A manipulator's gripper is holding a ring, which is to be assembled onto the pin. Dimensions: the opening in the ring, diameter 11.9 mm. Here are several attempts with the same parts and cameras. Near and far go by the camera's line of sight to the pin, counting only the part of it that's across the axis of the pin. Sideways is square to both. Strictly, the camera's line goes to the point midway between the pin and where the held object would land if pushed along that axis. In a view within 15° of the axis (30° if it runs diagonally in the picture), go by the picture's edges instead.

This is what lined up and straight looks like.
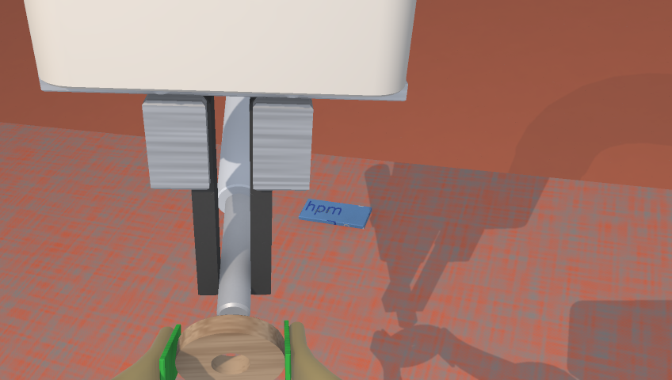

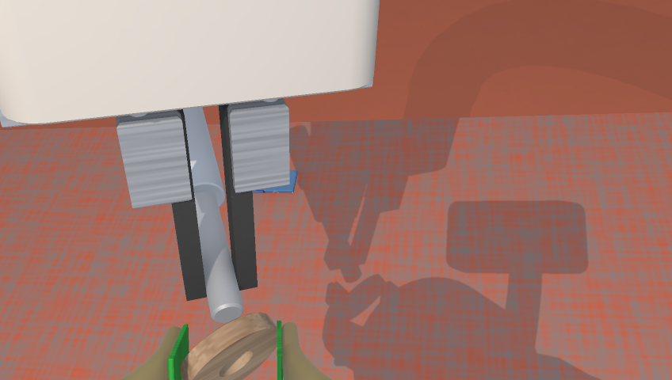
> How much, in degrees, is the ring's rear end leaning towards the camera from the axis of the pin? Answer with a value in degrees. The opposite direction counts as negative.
-7

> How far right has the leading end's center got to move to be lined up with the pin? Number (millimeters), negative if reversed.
3.0

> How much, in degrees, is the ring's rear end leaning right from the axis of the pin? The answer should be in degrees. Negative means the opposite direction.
19

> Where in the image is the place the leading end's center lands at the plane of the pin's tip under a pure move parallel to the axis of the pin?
[217, 312]

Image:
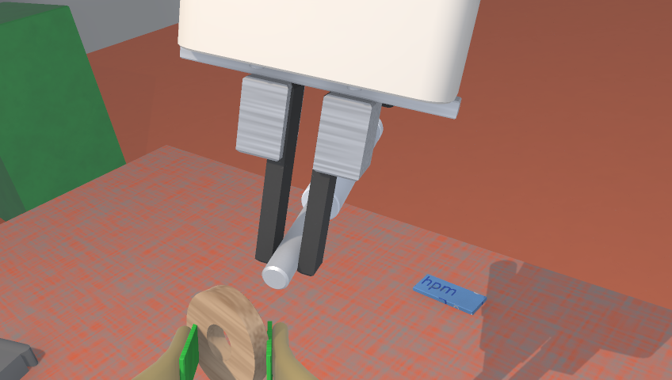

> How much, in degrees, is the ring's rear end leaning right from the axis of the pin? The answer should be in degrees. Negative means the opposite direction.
-27

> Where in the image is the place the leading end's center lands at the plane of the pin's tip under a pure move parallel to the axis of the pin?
[278, 264]

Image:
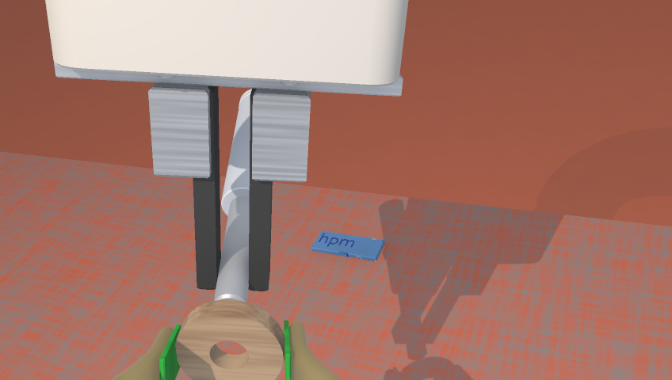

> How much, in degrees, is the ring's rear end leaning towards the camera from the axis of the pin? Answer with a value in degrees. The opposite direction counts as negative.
7

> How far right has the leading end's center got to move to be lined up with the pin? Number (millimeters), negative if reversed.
-2.5

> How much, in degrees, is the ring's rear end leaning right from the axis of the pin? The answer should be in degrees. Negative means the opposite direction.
-6

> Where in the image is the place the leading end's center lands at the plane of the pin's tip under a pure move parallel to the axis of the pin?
[237, 307]
